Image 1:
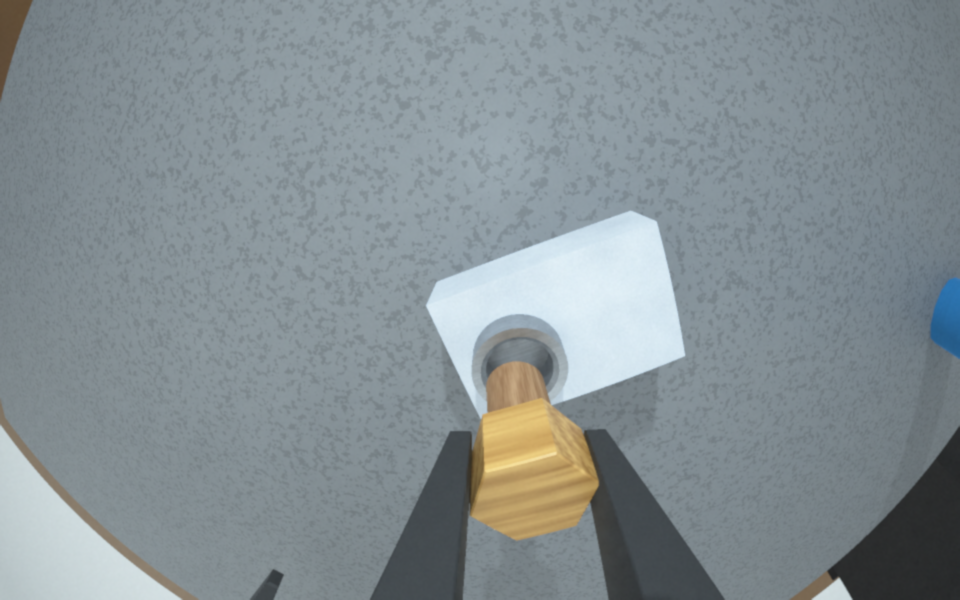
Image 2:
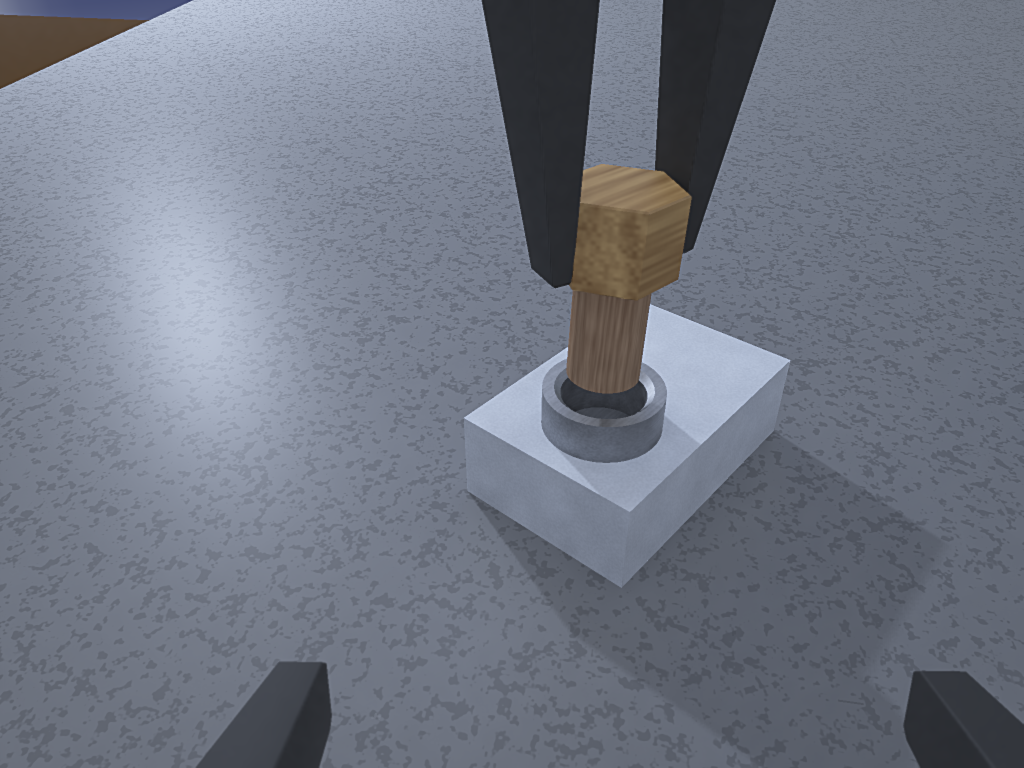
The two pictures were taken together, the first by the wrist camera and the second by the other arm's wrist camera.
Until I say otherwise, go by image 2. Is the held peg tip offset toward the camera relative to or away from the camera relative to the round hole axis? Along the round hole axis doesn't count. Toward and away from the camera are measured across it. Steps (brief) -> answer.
Image 2: tip at (602, 372), round hole at (604, 387)
Image 1: tip at (515, 387), round hole at (520, 372)
Let g be the gap along the axis, d the offset away from image 2's camera, and s the offset to the right in image 2
s ≈ -0.8 mm
In image 2 it looks 4.6 mm out along the axis: 0.81 g + 0.59 d = 4.6
In image 1 it looks 5.3 mm out along the axis: 0.51 g - 0.63 d + 0.59 s = 5.3
Solving: g = 7.8 mm, d = -2.9 mm
=> toward
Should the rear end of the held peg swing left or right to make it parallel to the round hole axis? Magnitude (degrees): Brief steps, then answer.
Tip at (602, 372)
50 mm back along its center line: (620, 217)
If it were straight, that would be at (614, 219)
The difference has a component of 6.0 px right
At about 3.77 px/mm, that's 6.0 / 3.77 = 1.6 mm
Its rear end leans asin(1.6 / 50) = 2° that way, so its tip points left
=> left, 2°
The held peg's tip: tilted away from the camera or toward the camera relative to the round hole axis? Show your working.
If it were straight, the held peg would be seen about 55° from end-on
It's seen about 57° from end-on
Its rear end leans 57 - 55 = 2° away from the camera, so its tip points toward the camera
=> toward
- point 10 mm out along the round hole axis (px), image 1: (521, 385)
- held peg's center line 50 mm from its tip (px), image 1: (531, 480)
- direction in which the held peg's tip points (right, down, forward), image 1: [-0.01, -0.33, 0.94]
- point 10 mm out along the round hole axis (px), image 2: (606, 361)
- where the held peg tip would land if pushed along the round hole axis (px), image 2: (601, 393)
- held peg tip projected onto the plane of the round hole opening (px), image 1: (514, 376)
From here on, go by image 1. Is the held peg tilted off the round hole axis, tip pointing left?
yes
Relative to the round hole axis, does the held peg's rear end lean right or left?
right
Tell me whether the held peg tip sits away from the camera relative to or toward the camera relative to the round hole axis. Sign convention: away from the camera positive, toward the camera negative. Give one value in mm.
1.6
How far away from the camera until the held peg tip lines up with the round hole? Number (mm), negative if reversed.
-1.6
